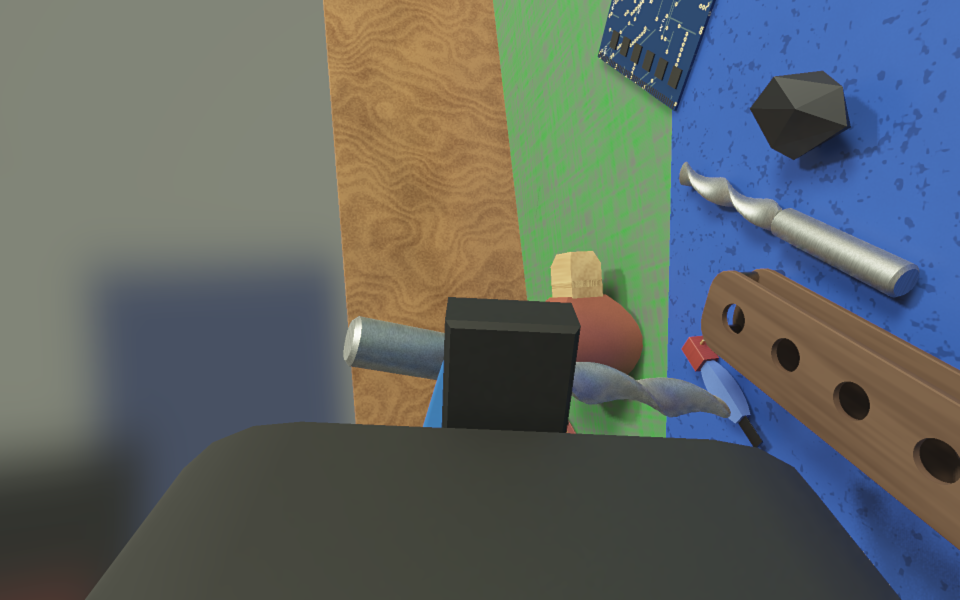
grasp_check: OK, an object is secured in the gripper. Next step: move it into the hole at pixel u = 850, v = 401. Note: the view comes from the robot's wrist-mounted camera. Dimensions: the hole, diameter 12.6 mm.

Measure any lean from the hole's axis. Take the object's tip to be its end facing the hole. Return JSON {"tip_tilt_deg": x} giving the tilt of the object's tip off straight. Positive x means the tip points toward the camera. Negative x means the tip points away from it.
{"tip_tilt_deg": -11}
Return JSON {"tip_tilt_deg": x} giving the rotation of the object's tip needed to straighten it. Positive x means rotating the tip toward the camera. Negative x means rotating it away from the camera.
{"tip_tilt_deg": 11}
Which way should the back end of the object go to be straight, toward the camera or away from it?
Away from the camera, by 11°.
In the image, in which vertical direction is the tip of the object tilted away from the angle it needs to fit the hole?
Down
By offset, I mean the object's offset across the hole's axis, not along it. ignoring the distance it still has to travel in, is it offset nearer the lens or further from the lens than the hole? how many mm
further from the lens, 16.7 mm
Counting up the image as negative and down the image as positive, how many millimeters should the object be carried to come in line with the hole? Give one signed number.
+4.9 mm
